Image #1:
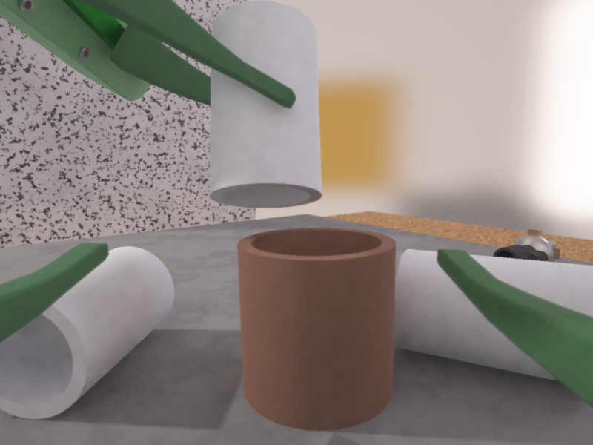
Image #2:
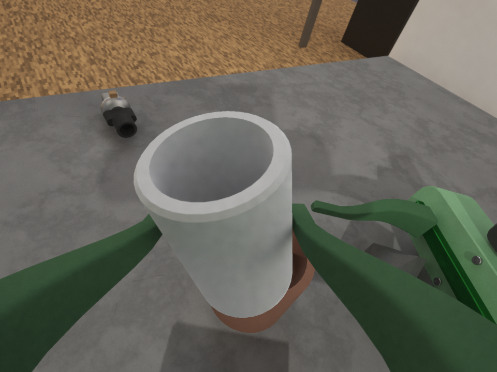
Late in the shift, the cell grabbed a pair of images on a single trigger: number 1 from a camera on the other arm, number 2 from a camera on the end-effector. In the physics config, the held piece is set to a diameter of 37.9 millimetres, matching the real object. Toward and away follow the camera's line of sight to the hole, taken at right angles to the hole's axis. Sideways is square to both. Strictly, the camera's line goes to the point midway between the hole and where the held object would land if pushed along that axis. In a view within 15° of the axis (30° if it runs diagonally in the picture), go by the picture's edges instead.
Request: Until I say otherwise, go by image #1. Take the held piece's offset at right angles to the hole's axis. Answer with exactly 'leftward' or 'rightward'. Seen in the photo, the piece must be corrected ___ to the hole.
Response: rightward
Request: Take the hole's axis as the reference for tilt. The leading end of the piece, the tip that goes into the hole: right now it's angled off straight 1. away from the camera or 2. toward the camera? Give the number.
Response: 2
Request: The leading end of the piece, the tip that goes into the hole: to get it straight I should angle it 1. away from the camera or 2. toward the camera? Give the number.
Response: 1
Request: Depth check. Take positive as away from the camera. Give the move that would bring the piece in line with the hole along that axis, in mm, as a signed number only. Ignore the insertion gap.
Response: -13.0
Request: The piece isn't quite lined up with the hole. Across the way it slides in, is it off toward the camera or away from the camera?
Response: away
